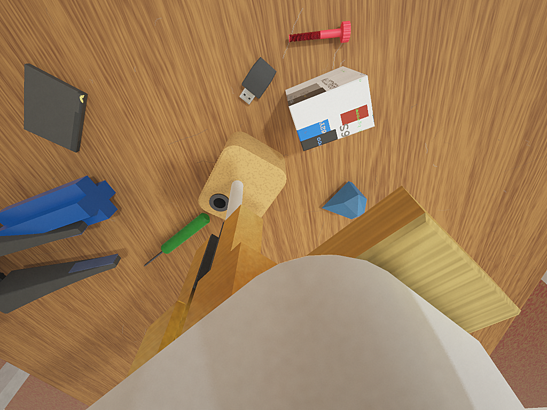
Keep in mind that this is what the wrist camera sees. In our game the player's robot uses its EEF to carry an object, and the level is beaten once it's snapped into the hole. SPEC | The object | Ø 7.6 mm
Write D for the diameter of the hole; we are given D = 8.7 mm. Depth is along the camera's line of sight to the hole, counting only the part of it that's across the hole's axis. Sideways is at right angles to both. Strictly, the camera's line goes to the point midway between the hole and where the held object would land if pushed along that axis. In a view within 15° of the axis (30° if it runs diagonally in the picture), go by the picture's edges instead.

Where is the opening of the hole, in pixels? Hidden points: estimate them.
(219, 203)
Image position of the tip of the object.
(237, 185)
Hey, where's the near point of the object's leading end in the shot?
(239, 180)
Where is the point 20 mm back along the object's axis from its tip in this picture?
(235, 200)
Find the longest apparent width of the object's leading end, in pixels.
12
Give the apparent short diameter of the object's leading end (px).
10
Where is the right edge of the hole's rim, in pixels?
(225, 205)
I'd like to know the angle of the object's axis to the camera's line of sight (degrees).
25
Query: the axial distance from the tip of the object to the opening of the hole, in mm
2.7
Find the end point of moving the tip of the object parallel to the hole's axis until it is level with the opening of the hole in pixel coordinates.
(237, 183)
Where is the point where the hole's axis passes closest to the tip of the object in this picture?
(218, 205)
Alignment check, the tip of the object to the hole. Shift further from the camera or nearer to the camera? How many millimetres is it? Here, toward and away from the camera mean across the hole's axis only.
19.6 mm further
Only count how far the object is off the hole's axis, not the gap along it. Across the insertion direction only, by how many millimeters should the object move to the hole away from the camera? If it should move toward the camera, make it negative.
+19.6 mm
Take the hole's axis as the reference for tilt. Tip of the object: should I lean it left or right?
Right.
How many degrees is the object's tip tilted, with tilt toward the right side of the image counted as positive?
-3°
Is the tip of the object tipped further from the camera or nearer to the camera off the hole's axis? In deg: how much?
6° further
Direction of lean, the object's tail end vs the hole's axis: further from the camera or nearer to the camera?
Nearer
